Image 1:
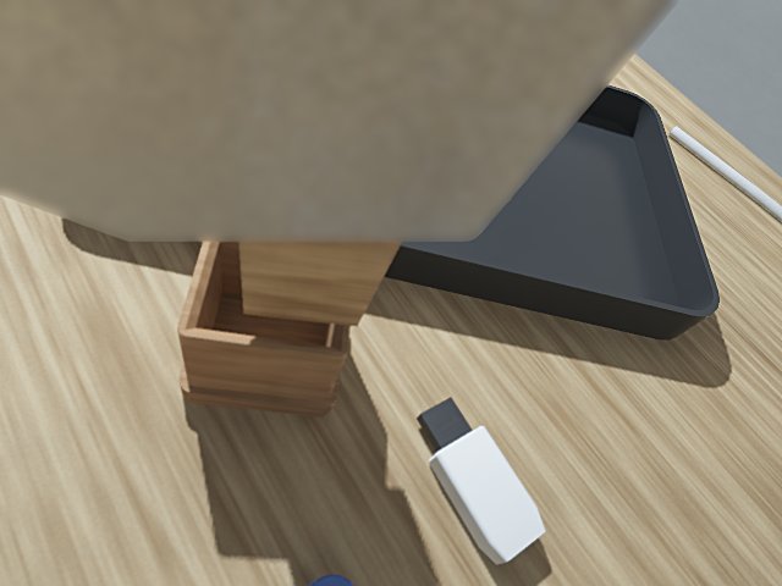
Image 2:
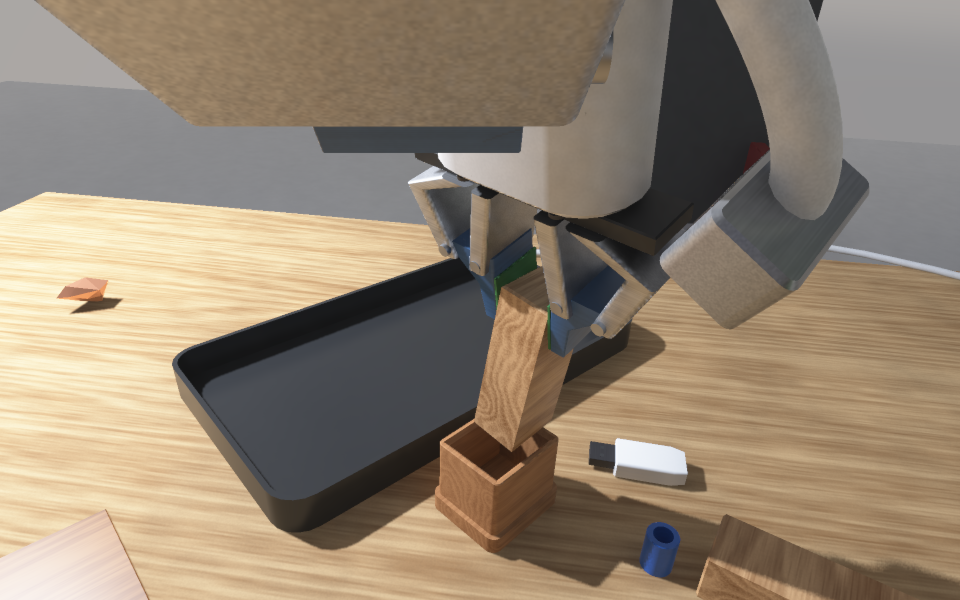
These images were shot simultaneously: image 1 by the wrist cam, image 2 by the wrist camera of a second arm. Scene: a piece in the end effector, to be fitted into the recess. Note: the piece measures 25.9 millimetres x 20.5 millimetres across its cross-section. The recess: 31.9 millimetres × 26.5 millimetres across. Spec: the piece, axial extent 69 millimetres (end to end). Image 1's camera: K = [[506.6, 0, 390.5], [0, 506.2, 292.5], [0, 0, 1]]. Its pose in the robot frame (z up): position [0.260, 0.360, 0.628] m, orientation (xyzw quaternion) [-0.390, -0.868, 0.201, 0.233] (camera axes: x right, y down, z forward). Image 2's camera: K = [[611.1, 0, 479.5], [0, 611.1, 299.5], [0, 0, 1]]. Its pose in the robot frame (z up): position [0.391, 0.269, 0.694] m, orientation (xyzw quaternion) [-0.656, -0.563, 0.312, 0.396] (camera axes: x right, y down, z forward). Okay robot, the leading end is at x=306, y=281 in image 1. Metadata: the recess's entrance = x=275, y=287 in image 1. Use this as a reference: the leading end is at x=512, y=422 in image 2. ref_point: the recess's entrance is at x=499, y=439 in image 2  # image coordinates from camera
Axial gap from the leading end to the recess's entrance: 5.4 mm
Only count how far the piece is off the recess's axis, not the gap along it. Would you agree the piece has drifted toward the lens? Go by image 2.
No
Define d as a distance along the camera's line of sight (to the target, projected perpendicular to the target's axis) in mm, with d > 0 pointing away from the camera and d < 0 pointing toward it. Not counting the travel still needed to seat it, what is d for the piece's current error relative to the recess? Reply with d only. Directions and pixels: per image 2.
5.2
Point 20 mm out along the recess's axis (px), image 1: x=281, y=237
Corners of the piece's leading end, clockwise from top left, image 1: x=259, y=240, x=357, y=254, x=353, y=323, x=248, y=312
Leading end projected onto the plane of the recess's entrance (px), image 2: x=512, y=432
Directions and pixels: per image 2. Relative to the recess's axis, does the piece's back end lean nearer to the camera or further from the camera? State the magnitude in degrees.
Nearer, 6.0°
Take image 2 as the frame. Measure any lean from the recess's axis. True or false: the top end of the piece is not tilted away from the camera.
True
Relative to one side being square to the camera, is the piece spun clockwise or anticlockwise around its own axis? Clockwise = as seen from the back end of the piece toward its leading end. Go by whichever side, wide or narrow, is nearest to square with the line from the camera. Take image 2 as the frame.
Clockwise
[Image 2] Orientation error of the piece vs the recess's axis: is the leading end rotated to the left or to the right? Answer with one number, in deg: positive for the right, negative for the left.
-6.8
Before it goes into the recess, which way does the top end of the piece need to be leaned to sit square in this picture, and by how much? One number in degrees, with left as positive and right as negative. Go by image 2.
6.8°
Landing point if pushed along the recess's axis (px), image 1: x=303, y=293
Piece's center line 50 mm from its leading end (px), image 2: x=536, y=329
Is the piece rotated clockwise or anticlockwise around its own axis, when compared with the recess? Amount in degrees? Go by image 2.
Anticlockwise, 2.0°
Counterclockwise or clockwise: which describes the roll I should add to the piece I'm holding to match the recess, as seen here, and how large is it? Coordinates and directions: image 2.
Clockwise, 2.0°.
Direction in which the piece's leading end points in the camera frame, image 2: [-0.14, 0.80, 0.58]
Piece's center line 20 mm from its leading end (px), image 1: x=314, y=241
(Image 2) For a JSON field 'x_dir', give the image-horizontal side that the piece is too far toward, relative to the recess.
right
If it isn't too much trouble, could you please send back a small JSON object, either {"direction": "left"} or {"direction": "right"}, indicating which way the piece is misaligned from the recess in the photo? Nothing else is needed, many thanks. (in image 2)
{"direction": "right"}
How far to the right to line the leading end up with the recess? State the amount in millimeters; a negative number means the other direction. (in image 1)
-7.0
